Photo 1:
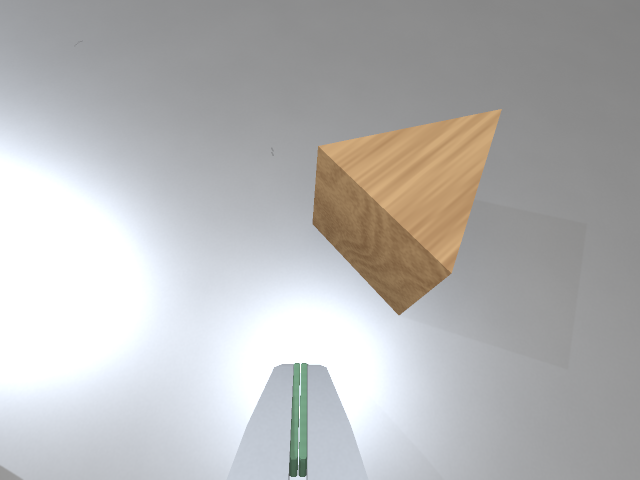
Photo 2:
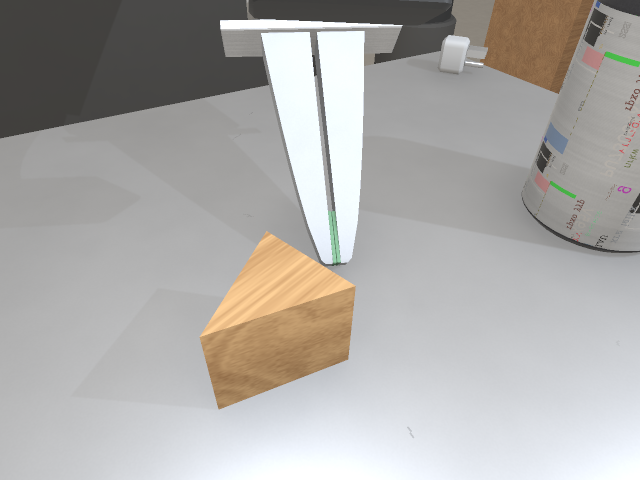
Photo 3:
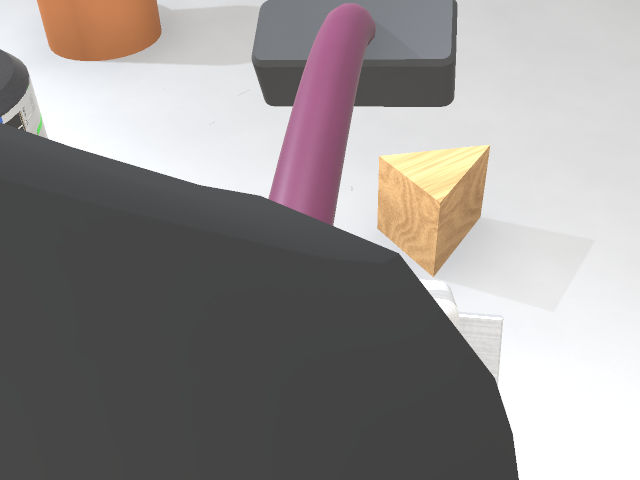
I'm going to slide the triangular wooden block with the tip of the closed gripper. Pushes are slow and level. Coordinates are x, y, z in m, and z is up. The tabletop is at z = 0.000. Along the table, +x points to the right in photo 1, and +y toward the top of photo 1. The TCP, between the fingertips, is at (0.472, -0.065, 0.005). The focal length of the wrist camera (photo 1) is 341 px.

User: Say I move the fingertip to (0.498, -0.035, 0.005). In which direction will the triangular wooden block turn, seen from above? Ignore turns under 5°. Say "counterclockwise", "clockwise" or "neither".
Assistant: counterclockwise
